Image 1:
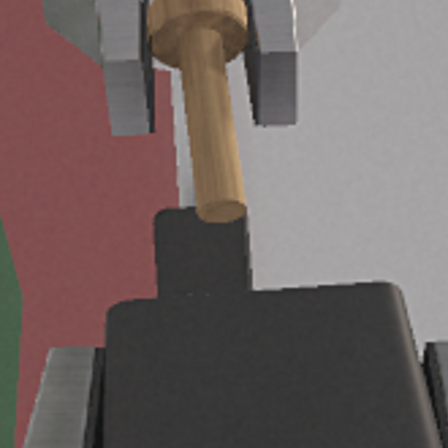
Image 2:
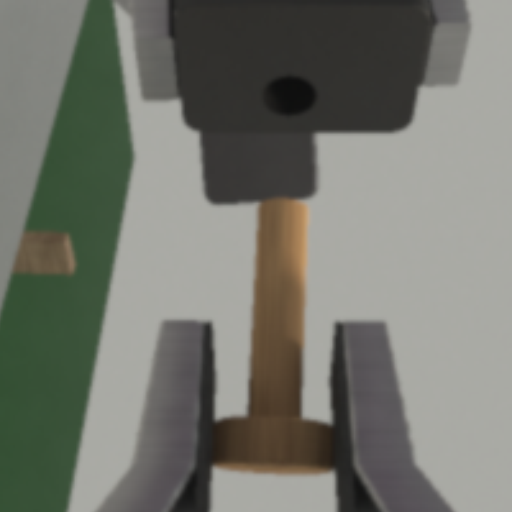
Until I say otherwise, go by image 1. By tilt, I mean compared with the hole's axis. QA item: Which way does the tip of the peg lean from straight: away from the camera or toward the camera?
The tip leans 18° away from the camera.
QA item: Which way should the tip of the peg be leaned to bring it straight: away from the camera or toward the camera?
The tip should be leaned 18° toward the camera.
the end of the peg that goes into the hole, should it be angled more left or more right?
left
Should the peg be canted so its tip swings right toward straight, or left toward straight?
Left
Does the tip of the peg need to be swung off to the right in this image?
No.
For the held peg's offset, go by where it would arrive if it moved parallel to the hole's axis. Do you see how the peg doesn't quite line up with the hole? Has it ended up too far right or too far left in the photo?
It's ended up too far left.
